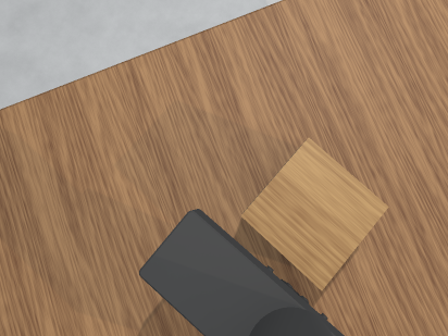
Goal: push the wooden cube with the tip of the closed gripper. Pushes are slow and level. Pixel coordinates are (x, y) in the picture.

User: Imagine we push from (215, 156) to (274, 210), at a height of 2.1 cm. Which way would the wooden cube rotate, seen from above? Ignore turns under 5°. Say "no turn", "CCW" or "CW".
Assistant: CCW
